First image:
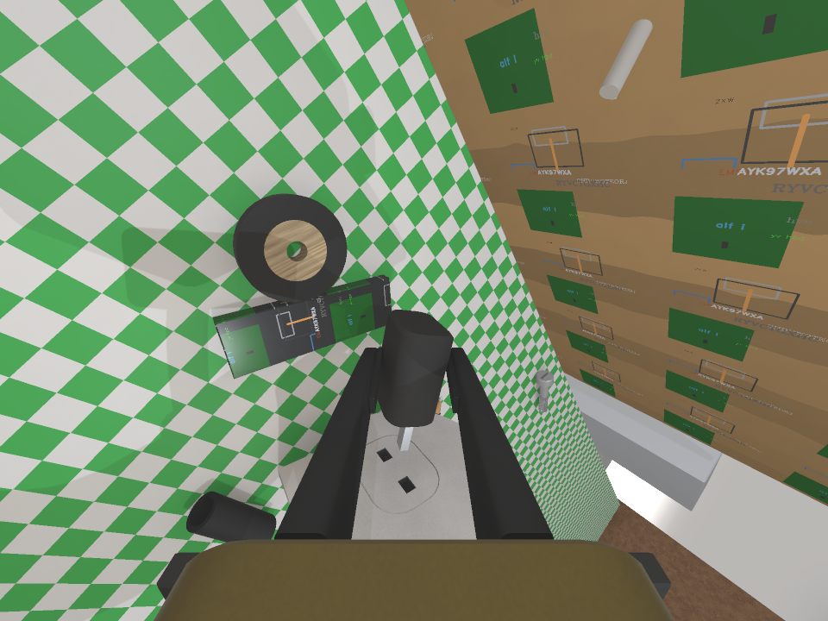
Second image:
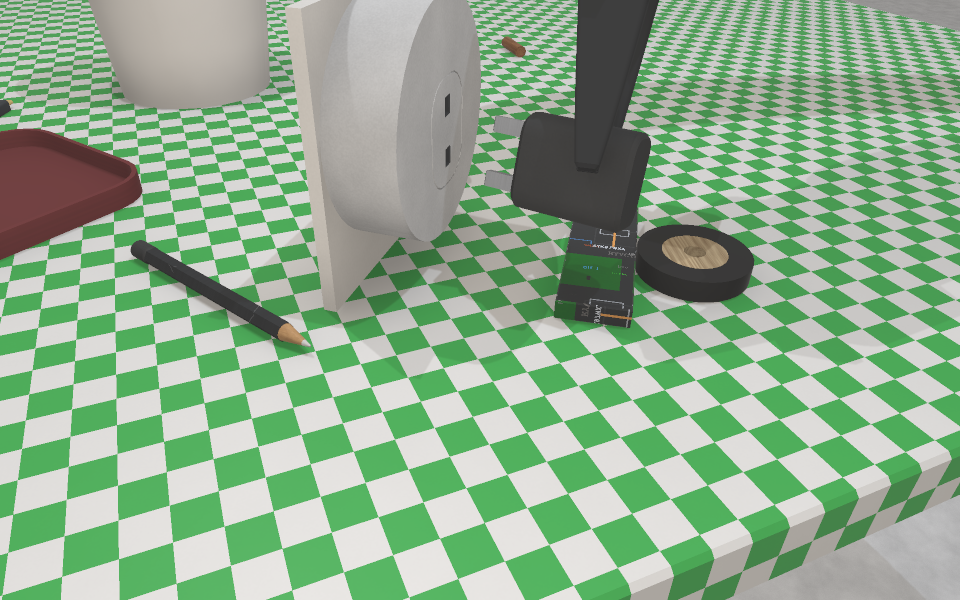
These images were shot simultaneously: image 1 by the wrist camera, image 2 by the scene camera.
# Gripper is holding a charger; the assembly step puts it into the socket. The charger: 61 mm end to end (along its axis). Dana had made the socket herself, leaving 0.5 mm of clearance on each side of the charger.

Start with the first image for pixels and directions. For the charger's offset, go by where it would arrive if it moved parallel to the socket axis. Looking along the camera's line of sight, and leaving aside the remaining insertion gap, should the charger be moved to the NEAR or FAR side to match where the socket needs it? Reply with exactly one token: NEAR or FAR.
NEAR
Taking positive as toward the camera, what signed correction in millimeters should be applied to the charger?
+5.5 mm
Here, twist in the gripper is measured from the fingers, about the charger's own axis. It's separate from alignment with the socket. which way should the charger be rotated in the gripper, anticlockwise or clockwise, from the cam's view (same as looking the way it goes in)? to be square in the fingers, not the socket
clockwise
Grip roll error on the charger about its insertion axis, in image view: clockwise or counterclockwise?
counterclockwise
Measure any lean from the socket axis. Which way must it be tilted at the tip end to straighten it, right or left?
right
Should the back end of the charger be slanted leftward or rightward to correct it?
It should be slanted leftward.
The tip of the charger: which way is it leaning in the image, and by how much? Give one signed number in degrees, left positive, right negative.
9.4°
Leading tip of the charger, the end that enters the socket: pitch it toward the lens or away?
Away
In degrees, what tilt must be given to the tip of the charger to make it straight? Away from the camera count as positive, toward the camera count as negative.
+6.4°
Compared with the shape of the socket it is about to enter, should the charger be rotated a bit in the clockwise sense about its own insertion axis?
No
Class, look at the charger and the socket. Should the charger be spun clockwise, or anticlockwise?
anticlockwise
